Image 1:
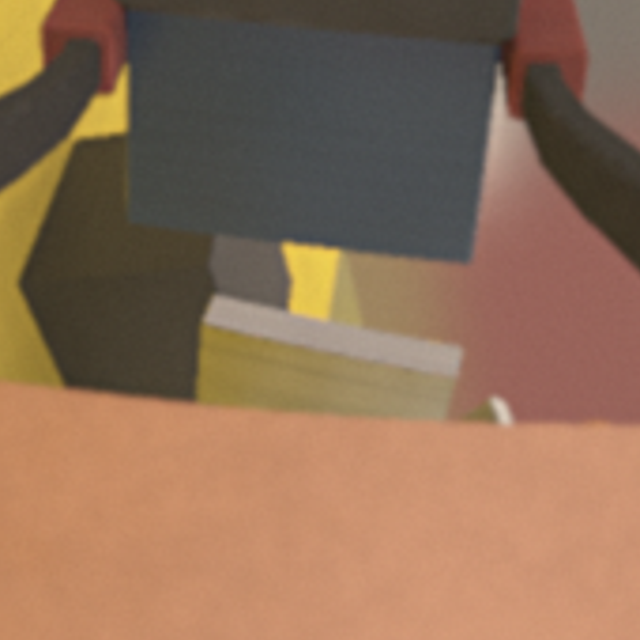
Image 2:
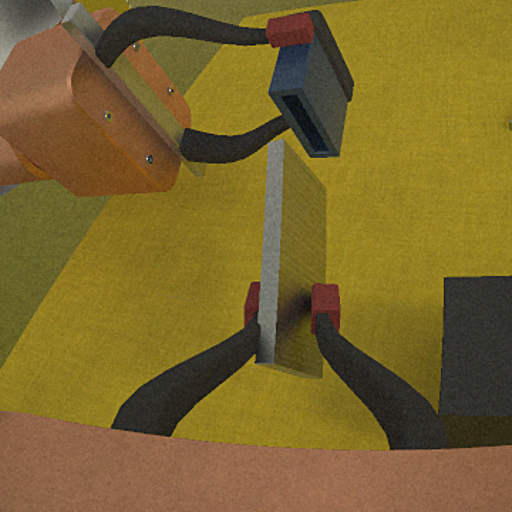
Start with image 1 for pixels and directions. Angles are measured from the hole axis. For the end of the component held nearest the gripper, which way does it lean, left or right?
left
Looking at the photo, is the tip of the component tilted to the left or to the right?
To the right.
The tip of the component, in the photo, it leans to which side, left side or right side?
right
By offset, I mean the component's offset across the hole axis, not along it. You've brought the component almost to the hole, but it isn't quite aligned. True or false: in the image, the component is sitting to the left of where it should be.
False
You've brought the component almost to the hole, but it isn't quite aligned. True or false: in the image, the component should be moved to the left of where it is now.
True
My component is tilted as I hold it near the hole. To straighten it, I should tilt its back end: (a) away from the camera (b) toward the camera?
b
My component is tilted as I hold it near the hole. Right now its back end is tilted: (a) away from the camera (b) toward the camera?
a
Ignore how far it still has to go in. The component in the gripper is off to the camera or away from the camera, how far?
Away from the camera, 2.5 mm.
